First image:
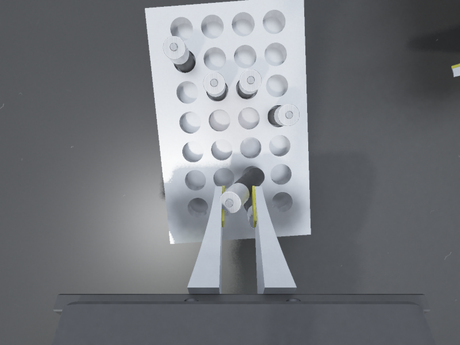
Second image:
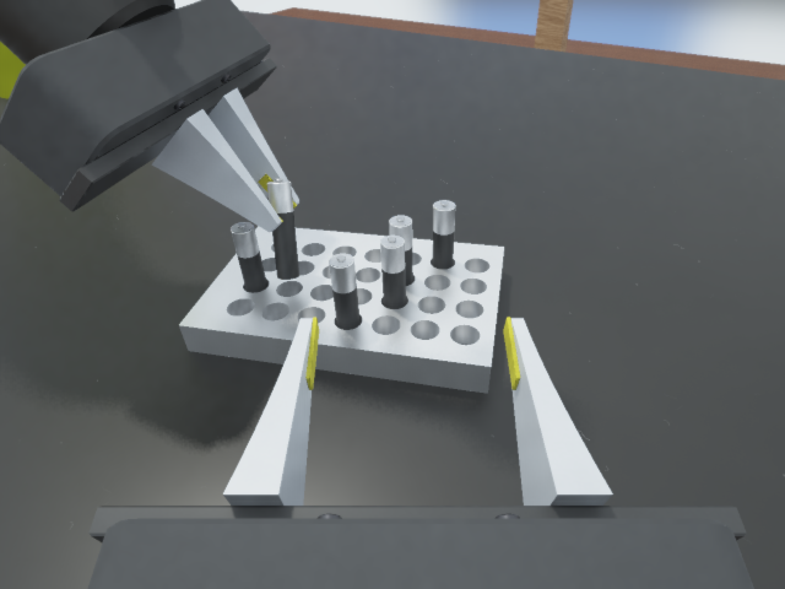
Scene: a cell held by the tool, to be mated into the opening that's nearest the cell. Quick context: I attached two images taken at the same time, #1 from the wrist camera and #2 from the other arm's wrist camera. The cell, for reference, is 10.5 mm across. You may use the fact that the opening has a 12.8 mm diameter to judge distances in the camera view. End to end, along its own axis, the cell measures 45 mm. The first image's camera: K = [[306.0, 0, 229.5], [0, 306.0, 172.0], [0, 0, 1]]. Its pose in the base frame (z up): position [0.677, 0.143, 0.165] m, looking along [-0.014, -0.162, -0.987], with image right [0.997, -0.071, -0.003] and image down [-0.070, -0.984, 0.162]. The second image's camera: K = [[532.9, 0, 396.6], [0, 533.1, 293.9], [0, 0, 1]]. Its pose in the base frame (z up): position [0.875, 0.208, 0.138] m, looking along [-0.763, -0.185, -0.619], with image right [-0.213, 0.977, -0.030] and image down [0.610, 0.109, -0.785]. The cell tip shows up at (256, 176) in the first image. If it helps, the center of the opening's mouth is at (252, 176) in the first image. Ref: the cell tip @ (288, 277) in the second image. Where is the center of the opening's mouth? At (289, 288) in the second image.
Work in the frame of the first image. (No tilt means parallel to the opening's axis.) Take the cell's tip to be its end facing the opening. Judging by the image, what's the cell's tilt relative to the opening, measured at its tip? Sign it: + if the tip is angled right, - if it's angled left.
19.9°
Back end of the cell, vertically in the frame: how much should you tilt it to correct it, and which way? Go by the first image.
6.3°, up
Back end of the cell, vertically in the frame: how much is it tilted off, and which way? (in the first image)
6.3°, down
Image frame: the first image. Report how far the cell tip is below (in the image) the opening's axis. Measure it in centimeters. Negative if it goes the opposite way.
-0.16
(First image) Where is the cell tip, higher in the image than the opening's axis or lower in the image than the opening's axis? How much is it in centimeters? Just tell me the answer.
higher, 0.16 cm
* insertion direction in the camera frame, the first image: [0.00, -0.16, 0.99]
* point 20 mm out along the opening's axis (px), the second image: (282, 254)
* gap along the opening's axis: 0.83 cm
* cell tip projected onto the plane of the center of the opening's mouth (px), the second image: (291, 291)
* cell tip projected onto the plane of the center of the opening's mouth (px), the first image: (254, 173)
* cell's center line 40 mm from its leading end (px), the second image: (279, 190)
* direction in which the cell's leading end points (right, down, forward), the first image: [0.34, -0.26, 0.90]
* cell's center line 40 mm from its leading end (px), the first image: (232, 199)
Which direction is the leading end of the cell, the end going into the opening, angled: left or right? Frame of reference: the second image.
left
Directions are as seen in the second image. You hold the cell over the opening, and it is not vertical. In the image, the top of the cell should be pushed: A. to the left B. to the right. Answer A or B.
A
